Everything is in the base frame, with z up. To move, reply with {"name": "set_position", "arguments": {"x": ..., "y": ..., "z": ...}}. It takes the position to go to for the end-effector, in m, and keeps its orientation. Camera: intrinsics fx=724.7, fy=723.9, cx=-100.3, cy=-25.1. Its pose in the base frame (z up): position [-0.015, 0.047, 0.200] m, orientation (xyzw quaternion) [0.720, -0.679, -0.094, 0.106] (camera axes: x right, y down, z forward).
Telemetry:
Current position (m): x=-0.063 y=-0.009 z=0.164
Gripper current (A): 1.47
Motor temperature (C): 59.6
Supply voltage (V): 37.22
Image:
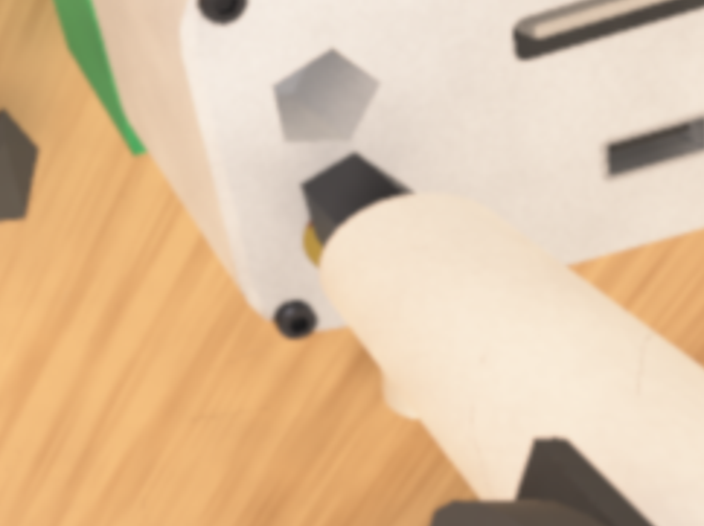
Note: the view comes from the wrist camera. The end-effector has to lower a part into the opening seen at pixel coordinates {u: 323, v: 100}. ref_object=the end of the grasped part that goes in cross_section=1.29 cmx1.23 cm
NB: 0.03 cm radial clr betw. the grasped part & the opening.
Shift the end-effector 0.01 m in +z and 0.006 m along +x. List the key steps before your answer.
Now at x=-0.063 y=-0.009 z=0.164
Move by x=0.006 y=0.000 z=0.010
x: -0.063 + 0.006 = -0.057
y: -0.009 + 0.000 = -0.009
z: 0.164 + 0.010 = 0.174
Final answer: {"name": "set_position", "arguments": {"x": -0.057, "y": -0.009, "z": 0.174}}
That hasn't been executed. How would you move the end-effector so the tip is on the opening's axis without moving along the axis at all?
{"name": "set_position", "arguments": {"x": -0.050, "y": -0.003, "z": 0.164}}
